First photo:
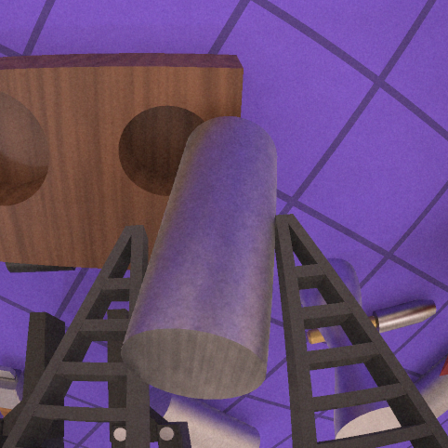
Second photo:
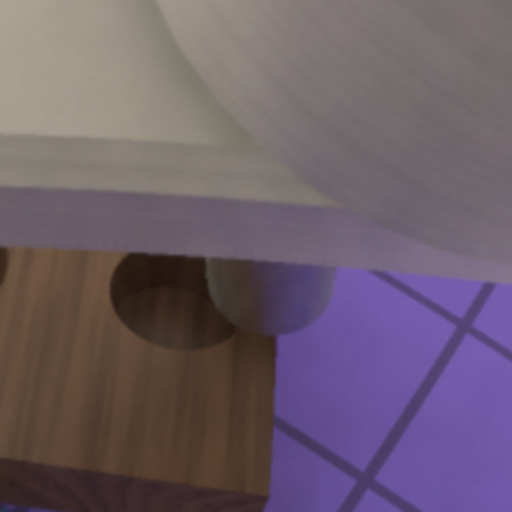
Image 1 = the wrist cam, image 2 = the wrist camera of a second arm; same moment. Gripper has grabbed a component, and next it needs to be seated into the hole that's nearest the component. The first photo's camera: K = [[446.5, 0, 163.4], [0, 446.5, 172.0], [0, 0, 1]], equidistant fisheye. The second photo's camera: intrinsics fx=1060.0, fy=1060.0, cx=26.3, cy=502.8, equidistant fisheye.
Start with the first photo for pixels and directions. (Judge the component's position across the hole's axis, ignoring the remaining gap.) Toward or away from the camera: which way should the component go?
Away from the camera
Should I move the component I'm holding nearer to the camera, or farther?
I should move it farther.
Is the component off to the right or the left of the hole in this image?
The right
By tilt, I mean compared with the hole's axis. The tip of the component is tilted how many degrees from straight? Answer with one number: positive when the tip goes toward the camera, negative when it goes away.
+10°
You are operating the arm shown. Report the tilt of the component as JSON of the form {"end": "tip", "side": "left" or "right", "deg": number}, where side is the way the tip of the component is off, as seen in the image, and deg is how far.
{"end": "tip", "side": "right", "deg": 10}
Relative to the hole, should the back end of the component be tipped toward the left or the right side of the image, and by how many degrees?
Toward the right side, 10 degrees
